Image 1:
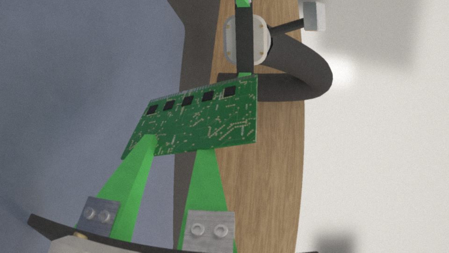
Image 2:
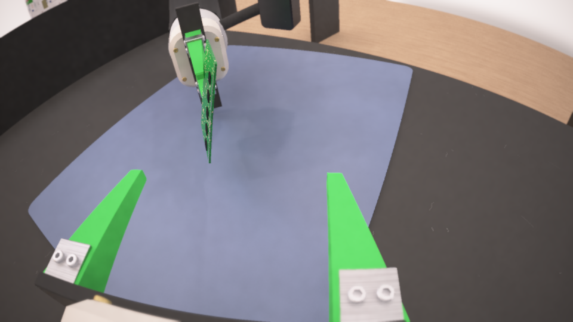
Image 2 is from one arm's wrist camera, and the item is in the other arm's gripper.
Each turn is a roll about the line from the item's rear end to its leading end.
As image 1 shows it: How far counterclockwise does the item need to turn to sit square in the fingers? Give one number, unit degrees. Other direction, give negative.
-17
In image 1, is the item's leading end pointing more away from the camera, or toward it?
away
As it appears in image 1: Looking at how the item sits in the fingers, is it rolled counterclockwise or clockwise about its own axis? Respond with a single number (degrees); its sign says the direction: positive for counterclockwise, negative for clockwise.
17
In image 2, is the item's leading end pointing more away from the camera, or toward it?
toward
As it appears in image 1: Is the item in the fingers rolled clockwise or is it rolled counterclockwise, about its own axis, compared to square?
counterclockwise
